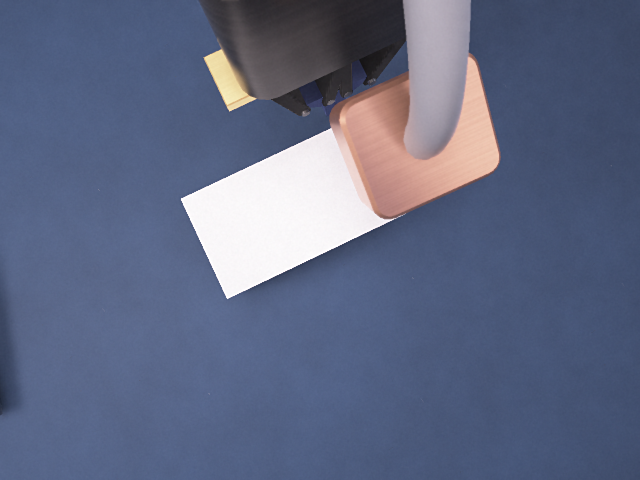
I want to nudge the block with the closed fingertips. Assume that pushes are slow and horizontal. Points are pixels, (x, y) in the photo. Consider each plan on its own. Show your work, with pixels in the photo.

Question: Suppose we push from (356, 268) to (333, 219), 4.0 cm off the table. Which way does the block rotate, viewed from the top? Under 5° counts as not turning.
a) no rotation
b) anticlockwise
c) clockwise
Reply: Center of mass: (297, 210)
Looking along the push, its line passes 1.7 cm right of the center of mass.
Pushing on the right turns it counterclockwise.
Answer: b

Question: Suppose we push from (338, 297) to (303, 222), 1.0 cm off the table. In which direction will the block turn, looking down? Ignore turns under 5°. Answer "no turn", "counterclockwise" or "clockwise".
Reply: Center of mass: (297, 210)
The line of the push goes through the center of mass.
That leaves almost no lever to turn it.
Answer: no turn

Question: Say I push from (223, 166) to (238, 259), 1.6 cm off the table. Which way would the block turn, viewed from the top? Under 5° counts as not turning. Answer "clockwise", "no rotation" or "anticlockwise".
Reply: Center of mass: (297, 210)
Looking along the push, its line passes 4.3 cm right of the center of mass.
Pushing on the right turns it counterclockwise.
Answer: anticlockwise

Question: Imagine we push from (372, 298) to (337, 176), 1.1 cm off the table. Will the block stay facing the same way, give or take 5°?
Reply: Center of mass: (297, 210)
Looking along the push, its line passes 3.2 cm right of the center of mass.
Pushing on the right turns it counterclockwise.
Answer: No.
